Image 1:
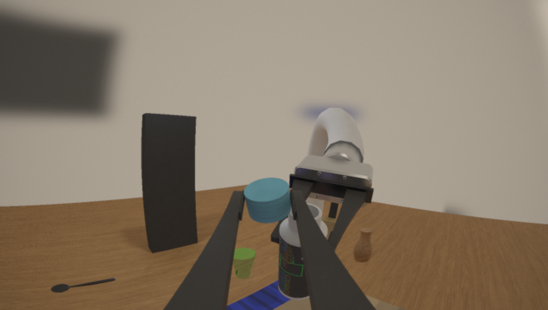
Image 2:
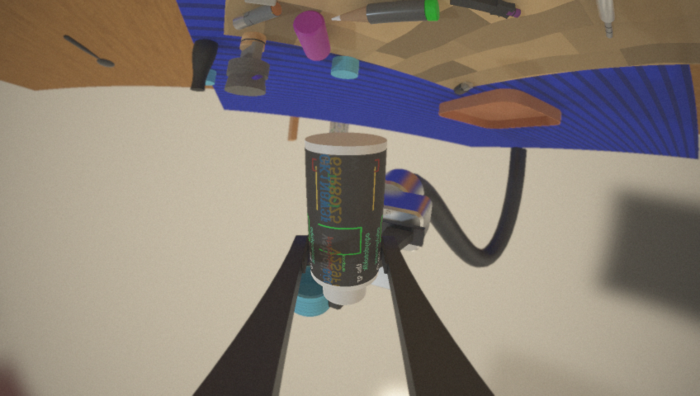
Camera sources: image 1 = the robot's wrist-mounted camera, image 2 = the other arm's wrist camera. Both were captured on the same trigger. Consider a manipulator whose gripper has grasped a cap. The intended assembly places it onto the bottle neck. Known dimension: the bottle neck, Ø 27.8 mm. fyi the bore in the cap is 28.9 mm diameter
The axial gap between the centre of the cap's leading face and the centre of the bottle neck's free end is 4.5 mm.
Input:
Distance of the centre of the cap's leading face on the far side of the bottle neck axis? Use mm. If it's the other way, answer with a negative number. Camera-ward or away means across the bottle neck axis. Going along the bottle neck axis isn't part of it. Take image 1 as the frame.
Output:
-6
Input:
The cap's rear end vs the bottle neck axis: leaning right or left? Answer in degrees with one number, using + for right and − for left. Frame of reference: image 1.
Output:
-7.2
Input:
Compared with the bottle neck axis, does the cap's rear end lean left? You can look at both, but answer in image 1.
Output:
yes
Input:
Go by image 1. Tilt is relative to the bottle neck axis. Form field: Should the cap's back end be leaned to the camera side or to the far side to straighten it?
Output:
The back end should be leaned 3.8° to the far side.
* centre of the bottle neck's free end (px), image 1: [305, 211]
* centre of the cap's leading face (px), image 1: [269, 209]
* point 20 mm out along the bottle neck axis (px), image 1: [307, 190]
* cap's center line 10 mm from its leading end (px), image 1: [268, 199]
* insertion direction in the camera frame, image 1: [-0.01, 0.94, 0.33]
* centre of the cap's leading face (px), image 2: [309, 281]
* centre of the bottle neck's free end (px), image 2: [344, 291]
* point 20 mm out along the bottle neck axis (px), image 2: [344, 313]
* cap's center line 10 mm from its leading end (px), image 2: [309, 290]
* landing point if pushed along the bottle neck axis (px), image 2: [309, 275]
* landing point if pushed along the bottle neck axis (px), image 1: [269, 214]
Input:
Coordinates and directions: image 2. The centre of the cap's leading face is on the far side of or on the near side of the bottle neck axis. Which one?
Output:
far side
